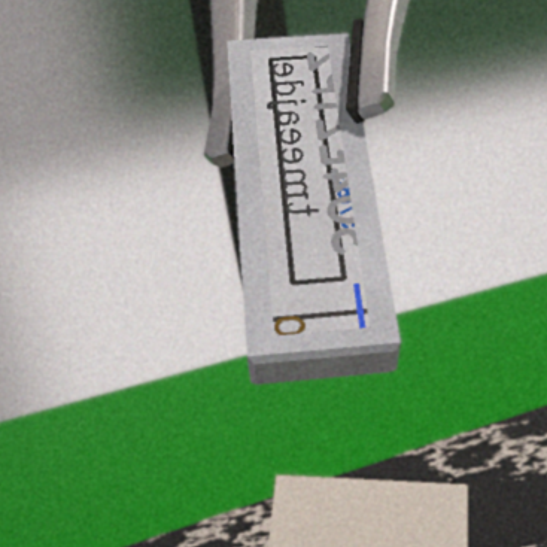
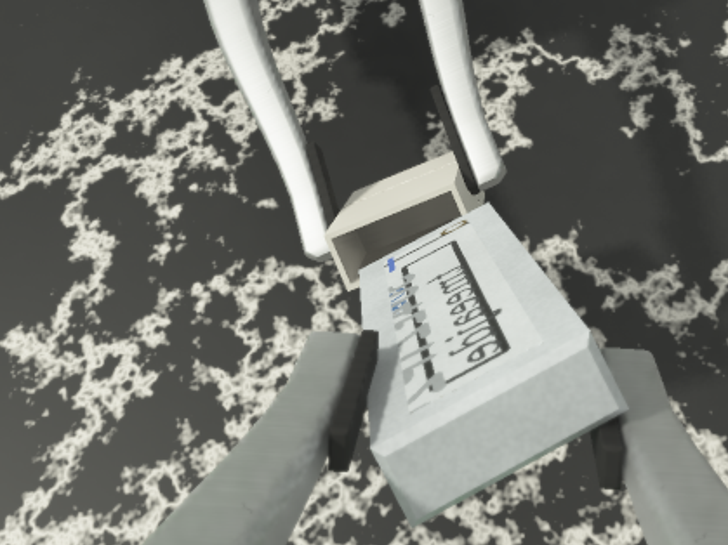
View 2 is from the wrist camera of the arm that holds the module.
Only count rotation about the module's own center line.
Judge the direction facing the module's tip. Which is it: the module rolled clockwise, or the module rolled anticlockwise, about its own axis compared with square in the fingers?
Clockwise
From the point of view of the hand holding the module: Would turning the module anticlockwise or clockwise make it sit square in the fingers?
Clockwise
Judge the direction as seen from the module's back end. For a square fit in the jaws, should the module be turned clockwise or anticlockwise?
Clockwise
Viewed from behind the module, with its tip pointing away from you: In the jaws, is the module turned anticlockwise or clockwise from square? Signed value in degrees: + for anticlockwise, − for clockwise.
29
